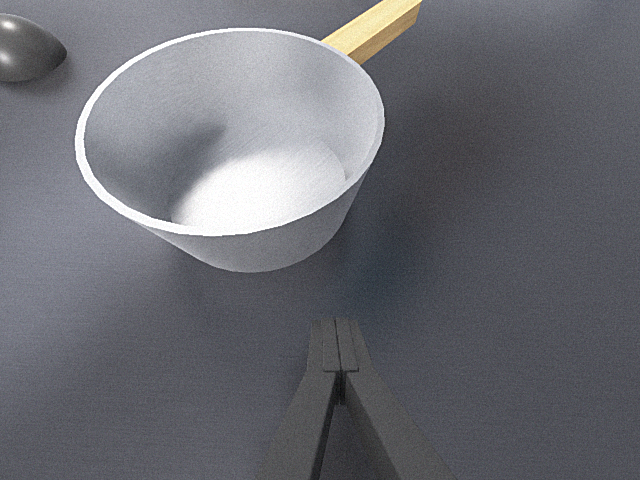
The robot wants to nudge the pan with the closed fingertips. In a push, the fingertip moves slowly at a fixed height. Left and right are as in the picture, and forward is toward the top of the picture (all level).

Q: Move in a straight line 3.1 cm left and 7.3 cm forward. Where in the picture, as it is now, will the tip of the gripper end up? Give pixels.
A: (278, 201)

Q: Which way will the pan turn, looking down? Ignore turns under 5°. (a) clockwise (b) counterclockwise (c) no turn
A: c

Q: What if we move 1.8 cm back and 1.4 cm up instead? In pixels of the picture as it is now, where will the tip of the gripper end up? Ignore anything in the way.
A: (338, 376)

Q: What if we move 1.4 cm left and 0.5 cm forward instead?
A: (303, 322)

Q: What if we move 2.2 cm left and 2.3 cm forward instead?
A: (288, 284)

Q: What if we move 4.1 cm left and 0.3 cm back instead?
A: (243, 338)

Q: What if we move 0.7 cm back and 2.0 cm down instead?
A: (331, 351)

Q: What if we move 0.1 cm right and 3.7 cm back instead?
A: (338, 431)
